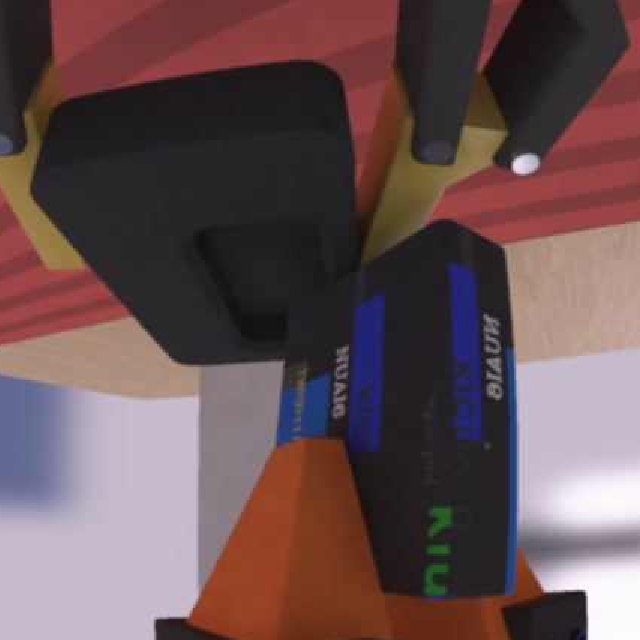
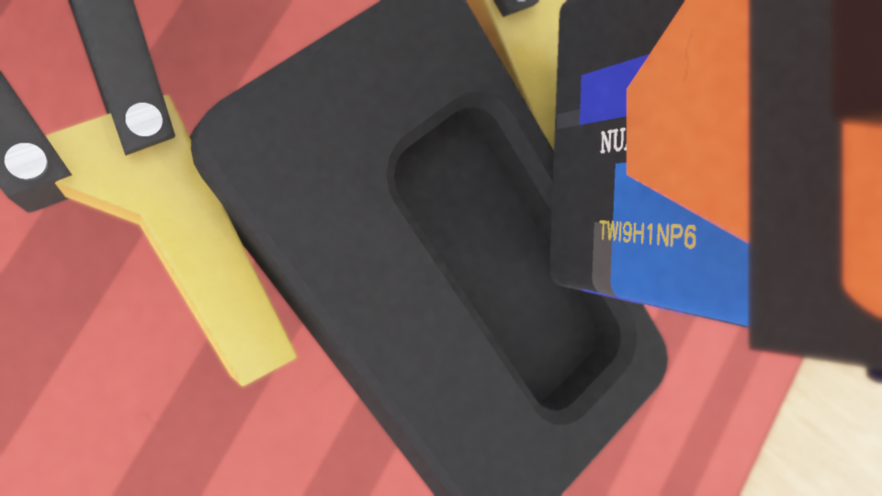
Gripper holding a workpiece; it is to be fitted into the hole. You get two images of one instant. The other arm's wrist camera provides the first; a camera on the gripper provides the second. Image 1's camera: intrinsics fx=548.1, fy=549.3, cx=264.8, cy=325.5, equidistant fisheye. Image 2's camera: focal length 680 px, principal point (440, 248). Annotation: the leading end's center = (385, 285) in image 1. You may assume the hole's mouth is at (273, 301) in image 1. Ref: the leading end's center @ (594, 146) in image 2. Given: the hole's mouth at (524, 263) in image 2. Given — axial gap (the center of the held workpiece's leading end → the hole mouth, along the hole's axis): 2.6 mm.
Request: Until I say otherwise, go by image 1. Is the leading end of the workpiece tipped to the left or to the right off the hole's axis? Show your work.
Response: Leading end at (385, 285)
30 mm back along its center line: (379, 447)
If it were straight, that would be at (401, 447)
The difference has a component of 21.8 px to the left
At about 5.99 px/mm, that's 21.8 / 5.99 = 3.6 mm
Its rear end leans asin(3.6 / 30) = 7° that way, so its leading end points to the right
So: Right
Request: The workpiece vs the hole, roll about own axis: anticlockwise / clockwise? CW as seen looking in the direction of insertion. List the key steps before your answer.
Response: Across its leading end, its midline runs from (352, 272) to (415, 297)
Matched to the hole, that would run from (344, 283) to (425, 286)
So it's rolled about 37° clockwise
So: Clockwise
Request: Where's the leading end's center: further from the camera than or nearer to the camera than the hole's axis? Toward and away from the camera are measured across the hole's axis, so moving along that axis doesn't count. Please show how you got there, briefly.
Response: Image 1: leading end at (385, 285), hole at (273, 301)
Image 2: leading end at (594, 146), hole at (524, 263)
Let g be the gap along the axis, d the offset away from image 1's camera, and s the offset to the right in image 1
s ≈ 21.7 mm
In image 1 it looks -2.6 mm out along the axis: 0.9 g + 0.43 d - 0.05 s = -2.6
In image 2 it looks -20.4 mm across the axis (down is positive): 0.79 d - 0.62 s = -20.4
Solving: g = 2.5 mm, d = -8.8 mm
So: Nearer
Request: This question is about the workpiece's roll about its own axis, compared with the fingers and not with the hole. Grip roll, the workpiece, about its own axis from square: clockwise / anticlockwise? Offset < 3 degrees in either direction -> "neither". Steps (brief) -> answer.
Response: Across its leading end, its midline runs from (352, 272) to (415, 297)
Square in the fingers, that would run from (352, 272) to (415, 297)
So it's rolled about 0°
So: neither
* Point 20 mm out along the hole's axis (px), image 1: (275, 397)
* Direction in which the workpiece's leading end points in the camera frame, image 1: [0.11, -0.92, 0.38]
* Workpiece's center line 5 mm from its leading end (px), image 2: (611, 143)
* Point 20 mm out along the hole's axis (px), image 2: (604, 266)
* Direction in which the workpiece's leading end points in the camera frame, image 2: [-0.35, -0.07, 0.93]
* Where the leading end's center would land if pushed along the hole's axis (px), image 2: (584, 148)
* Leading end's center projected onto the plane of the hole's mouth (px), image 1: (383, 272)
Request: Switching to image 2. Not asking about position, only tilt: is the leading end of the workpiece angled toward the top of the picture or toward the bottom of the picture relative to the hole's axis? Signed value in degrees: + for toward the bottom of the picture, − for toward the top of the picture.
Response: -3
